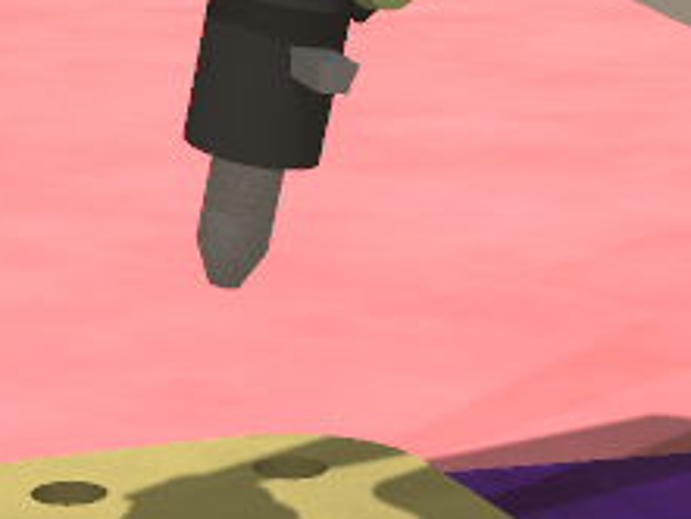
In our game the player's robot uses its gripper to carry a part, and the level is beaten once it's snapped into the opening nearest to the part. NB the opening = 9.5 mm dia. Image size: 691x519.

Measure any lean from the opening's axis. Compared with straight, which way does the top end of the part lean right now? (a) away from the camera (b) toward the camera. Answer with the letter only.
b
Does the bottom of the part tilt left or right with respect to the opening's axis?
Left
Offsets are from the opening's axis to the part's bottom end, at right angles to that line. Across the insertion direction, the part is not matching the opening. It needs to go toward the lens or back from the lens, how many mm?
Toward the lens, 3.3 mm.
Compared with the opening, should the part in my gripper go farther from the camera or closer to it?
It should go closer to the camera.
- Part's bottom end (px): x=223, y=283
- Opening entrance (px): x=290, y=467
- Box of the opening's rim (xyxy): [252, 456, 328, 479]
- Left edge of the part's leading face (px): x=207, y=280
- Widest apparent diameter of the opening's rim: 76 px
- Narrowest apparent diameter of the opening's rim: 23 px
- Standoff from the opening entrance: 22.1 mm
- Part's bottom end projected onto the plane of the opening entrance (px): x=222, y=459
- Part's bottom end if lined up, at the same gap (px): x=294, y=289
